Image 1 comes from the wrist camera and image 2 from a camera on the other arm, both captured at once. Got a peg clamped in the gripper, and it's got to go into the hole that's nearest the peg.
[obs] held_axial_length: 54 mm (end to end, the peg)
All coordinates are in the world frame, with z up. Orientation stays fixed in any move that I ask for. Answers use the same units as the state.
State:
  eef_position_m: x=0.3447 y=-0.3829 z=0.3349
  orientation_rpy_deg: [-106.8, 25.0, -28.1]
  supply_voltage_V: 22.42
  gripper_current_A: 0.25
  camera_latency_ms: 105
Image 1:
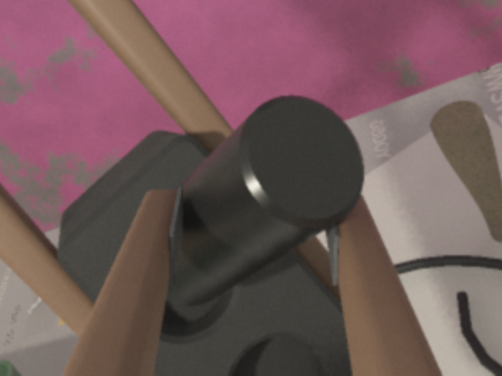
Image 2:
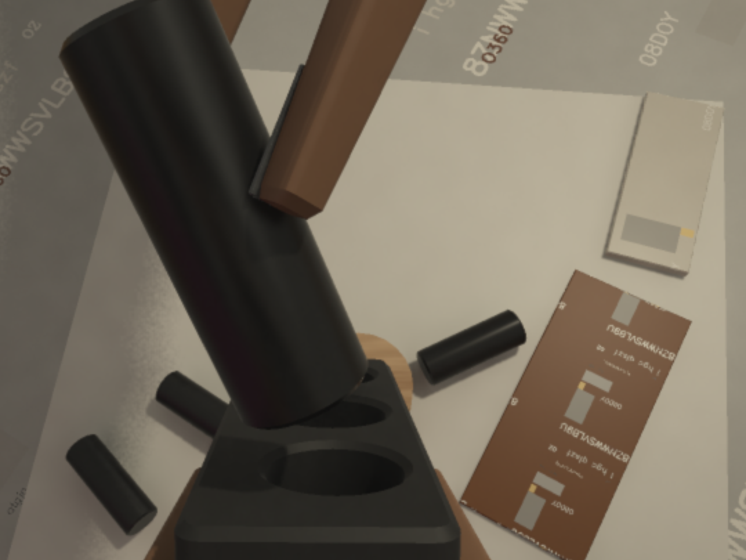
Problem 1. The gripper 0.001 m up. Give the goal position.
x=0.3447 y=-0.3829 z=0.3359
